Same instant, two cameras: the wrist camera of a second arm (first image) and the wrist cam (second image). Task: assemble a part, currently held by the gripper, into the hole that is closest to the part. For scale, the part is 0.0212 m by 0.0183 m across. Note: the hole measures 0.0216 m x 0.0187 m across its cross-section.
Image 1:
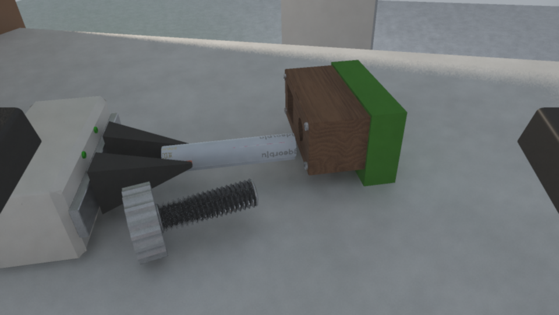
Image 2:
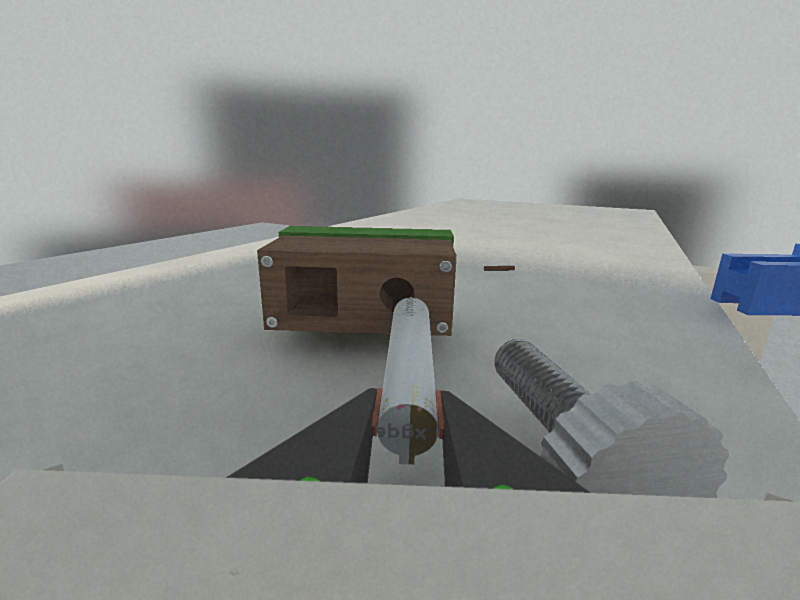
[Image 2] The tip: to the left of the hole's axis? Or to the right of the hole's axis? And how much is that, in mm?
8.2 mm right
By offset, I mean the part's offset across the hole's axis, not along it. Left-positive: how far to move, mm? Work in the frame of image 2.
8.2 mm
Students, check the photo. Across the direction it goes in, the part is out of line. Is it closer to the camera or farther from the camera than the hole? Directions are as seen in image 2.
Farther
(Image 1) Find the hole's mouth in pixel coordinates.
(300, 129)
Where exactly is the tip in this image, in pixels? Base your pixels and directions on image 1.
(294, 144)
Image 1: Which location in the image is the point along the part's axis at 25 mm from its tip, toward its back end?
(262, 148)
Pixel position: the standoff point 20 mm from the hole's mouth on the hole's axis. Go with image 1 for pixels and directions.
(275, 132)
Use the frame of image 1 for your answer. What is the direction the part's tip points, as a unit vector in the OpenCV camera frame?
[0.99, -0.11, 0.11]
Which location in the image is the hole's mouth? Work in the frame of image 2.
(397, 294)
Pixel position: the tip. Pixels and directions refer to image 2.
(411, 314)
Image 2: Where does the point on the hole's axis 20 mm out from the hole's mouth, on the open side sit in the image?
(395, 307)
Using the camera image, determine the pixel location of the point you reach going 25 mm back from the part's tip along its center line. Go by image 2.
(410, 333)
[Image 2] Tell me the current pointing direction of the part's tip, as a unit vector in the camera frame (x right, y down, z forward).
[0.04, -0.32, 0.95]
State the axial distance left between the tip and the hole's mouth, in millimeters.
6.6
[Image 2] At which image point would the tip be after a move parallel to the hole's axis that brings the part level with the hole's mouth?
(411, 310)
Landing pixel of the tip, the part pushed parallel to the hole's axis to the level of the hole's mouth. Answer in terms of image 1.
(302, 143)
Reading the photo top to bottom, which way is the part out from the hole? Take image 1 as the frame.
Toward the bottom
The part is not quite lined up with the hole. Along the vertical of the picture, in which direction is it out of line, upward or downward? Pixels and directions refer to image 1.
Downward
